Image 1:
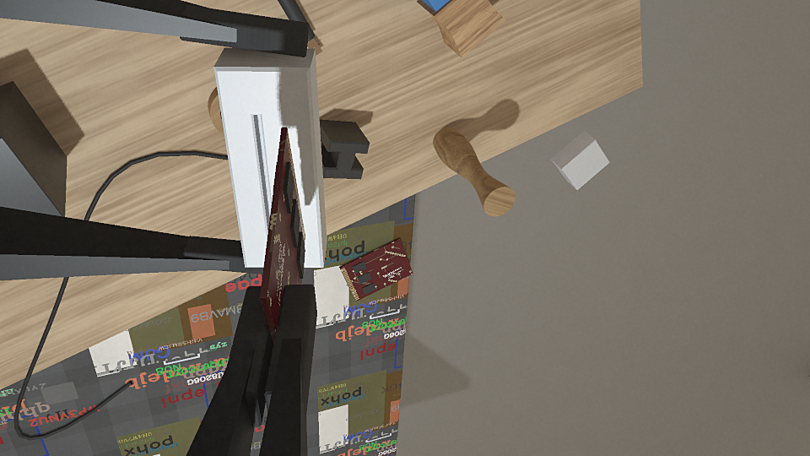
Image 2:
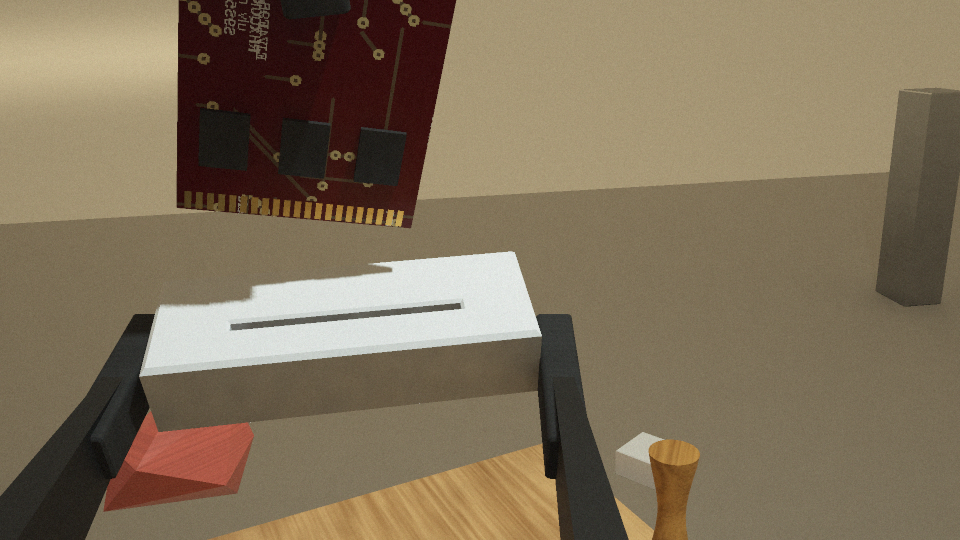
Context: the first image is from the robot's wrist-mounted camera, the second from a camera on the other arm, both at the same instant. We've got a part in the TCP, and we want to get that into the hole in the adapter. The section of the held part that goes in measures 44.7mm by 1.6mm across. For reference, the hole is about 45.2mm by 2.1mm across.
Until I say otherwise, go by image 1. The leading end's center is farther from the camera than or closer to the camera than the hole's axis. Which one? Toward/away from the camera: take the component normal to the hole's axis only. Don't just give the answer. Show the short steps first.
Image 1: leading end at [294, 185], hole at [264, 179]
Image 2: leading end at [298, 216], hole at [347, 314]
Let g be the gap along the axis, d the offset away from image 1's camera, and s the offset to the right in image 1
s ≈ 9.3 mm
In image 1 it looks -0.9 mm out along the axis: 0.55 g + 0.84 d - 0.03 s = -0.9
In image 2 it looks 20.1 mm out along the axis: 0.77 g - 0.22 d + 0.6 s = 20.1
Solving: g = 15.7 mm, d = -11.0 mm
Final answer: closer
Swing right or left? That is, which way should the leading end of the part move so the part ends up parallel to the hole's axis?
right
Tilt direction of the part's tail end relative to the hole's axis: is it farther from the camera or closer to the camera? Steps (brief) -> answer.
Leading end at [294, 185]
30 mm back along its center line: [286, 264]
If it were straight, that would be at [280, 246]
The difference has a component of 17.3 px farther from the camera
At about 2.97 px/mm, that's 17.3 / 2.97 = 5.8 mm
Its tail end leans asin(5.8 / 30) = 11° that way, so its leading end points closer to the camera
Final answer: farther
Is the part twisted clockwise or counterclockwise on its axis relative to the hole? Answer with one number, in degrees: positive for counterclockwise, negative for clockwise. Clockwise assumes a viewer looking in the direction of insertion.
1
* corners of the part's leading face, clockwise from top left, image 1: [281, 127], [287, 127], [305, 234], [300, 234]
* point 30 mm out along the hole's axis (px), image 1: [247, 235]
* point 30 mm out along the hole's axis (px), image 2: [331, 183]
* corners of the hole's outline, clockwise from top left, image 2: [229, 321], [460, 300], [461, 306], [228, 328]
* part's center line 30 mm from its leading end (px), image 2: [313, 71]
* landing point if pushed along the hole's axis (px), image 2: [307, 280]
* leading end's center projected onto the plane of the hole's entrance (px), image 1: [300, 159]
